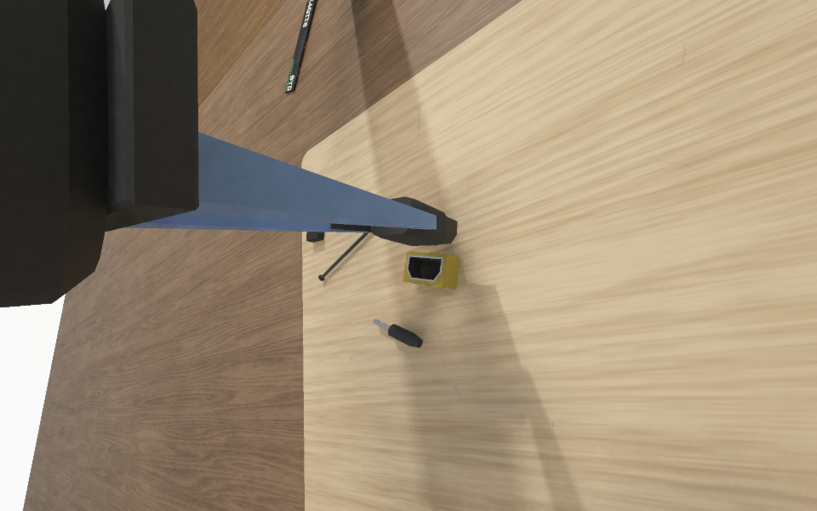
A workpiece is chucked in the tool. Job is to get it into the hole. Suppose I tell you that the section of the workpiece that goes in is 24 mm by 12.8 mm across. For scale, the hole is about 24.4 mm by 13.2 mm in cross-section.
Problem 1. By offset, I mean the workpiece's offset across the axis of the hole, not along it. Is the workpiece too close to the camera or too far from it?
Too close
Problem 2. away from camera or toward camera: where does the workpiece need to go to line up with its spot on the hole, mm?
away from camera, 9.8 mm
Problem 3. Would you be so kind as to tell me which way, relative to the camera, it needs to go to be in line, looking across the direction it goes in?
Away from the camera
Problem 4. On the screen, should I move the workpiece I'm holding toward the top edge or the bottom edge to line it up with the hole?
bottom
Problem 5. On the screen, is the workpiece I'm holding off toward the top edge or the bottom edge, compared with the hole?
top
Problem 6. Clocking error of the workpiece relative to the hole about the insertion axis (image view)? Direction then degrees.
CCW 4 deg
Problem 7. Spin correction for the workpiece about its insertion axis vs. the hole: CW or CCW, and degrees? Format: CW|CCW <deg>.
CW 4
